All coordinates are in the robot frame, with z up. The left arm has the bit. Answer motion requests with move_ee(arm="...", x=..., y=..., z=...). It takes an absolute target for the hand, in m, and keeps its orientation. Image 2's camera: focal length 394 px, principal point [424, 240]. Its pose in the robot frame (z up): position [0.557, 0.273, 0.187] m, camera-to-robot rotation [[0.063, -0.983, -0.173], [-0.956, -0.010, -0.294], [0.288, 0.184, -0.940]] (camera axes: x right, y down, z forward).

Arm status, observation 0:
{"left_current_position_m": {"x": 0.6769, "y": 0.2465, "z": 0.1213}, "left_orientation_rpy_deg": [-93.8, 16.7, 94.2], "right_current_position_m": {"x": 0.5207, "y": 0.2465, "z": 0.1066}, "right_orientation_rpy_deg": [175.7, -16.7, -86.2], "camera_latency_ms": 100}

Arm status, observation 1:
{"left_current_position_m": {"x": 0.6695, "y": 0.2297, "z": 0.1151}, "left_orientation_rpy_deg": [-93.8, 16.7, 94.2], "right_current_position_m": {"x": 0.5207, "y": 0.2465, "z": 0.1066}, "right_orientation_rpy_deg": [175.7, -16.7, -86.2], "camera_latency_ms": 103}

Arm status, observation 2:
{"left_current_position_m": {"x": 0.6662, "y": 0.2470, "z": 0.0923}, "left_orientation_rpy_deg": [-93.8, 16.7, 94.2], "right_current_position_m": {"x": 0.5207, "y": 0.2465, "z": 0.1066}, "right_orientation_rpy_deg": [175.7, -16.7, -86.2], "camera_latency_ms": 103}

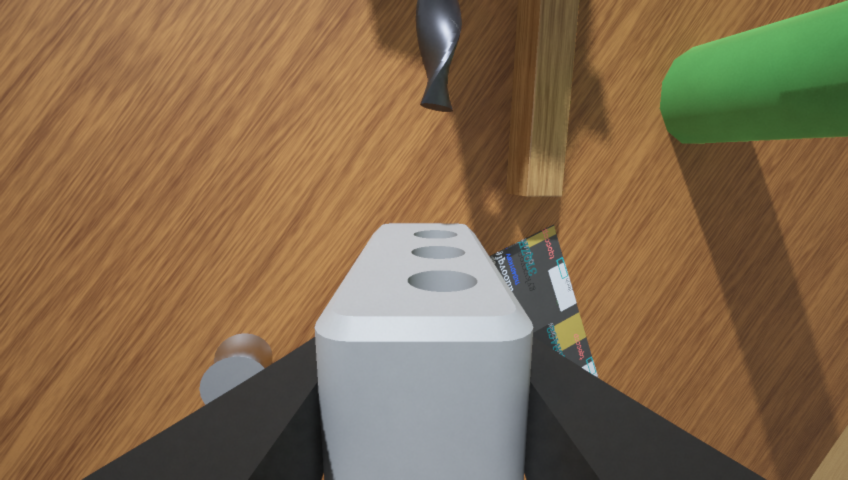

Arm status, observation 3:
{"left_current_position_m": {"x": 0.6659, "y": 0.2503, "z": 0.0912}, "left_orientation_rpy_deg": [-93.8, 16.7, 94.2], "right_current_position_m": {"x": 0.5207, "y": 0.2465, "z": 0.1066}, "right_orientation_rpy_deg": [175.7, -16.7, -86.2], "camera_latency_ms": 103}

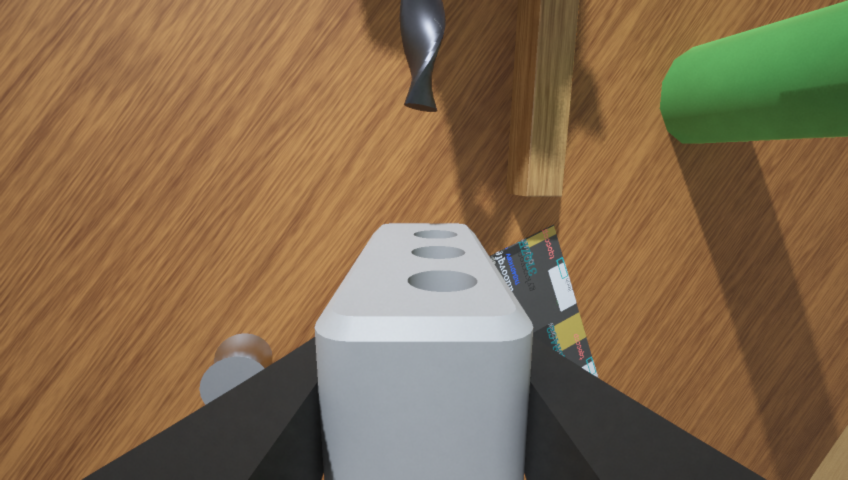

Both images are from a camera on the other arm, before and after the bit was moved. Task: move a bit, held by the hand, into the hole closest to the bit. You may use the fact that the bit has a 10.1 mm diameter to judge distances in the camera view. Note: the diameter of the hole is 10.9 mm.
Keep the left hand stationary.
move_ee(arm="left", x=0.6659, y=0.2503, z=0.0912)
